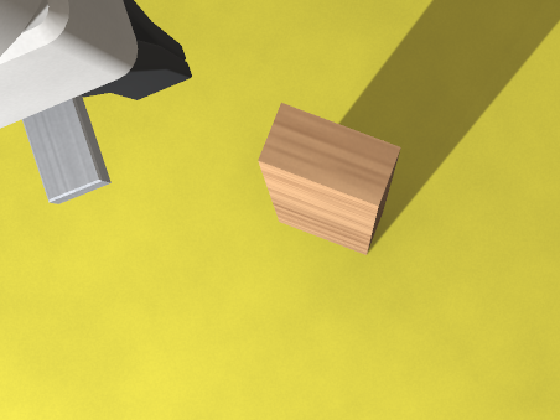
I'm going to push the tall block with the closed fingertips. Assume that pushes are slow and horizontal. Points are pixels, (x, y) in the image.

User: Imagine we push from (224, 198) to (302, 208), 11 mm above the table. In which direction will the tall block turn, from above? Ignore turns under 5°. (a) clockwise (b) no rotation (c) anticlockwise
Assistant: b
